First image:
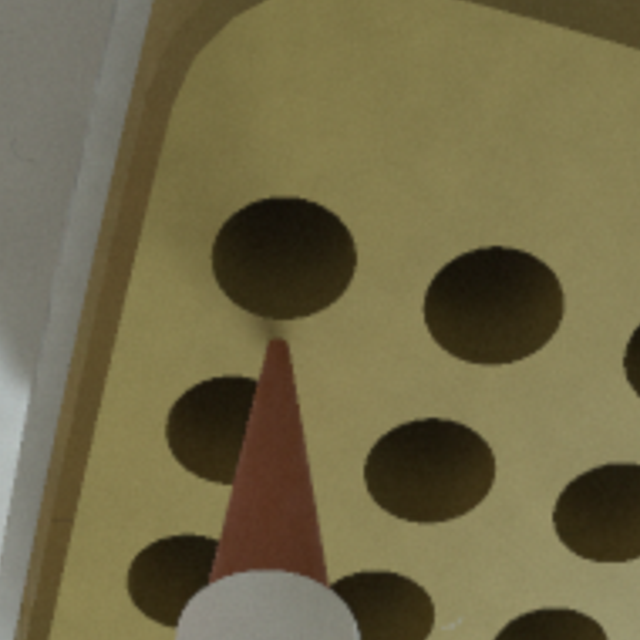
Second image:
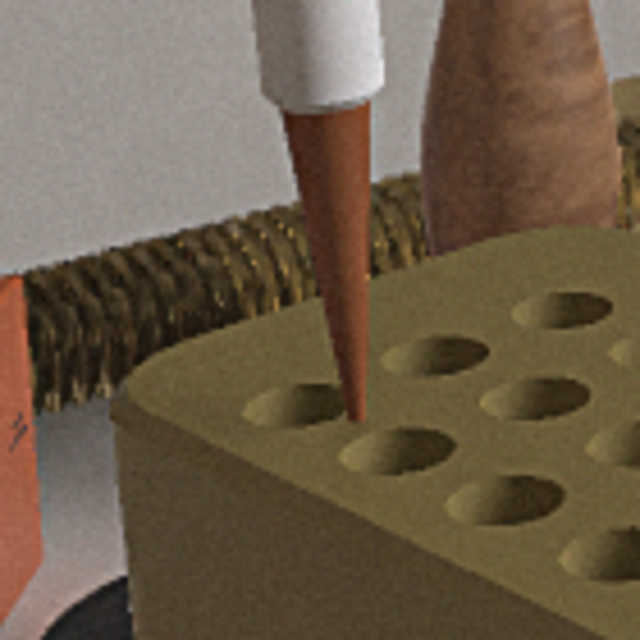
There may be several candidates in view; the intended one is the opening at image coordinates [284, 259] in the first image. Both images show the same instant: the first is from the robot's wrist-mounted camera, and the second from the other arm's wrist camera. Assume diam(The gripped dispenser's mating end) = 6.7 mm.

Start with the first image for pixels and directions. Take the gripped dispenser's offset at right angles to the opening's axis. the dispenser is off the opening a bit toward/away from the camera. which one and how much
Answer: away, 6.1 mm
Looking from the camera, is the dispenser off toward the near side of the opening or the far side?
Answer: Far side
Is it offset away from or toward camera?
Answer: Away
